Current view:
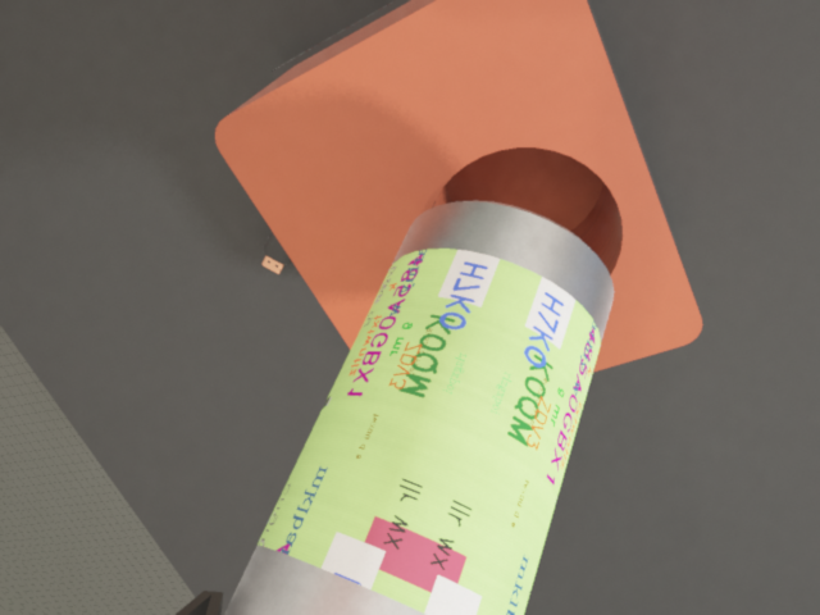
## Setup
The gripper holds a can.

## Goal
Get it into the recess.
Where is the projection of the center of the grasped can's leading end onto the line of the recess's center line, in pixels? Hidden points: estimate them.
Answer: [521, 280]
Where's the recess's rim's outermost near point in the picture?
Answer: [526, 147]
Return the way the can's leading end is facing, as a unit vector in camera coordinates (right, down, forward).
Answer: [0.37, -0.82, 0.44]
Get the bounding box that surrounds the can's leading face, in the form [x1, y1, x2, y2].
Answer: [418, 200, 606, 319]
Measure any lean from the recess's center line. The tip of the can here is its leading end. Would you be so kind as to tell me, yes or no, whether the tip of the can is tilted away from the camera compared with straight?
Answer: No
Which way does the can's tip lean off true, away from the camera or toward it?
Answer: Toward
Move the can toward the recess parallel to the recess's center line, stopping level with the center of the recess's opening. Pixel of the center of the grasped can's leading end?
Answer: [510, 228]
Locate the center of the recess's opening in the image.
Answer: [522, 241]
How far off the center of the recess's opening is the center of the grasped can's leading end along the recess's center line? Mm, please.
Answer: 21 mm
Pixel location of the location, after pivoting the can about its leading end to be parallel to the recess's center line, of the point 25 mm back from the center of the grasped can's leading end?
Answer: [505, 324]
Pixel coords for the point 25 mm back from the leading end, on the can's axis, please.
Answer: [474, 356]
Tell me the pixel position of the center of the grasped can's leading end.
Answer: [508, 266]
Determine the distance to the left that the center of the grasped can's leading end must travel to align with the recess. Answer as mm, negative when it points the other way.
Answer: -3
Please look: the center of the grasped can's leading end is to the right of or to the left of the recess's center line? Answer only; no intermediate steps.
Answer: left
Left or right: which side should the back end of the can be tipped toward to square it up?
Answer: Right
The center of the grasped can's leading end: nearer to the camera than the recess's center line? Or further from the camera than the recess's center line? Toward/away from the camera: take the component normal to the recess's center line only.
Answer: nearer
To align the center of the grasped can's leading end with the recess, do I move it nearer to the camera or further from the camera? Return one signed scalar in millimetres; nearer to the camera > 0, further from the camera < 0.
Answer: -4
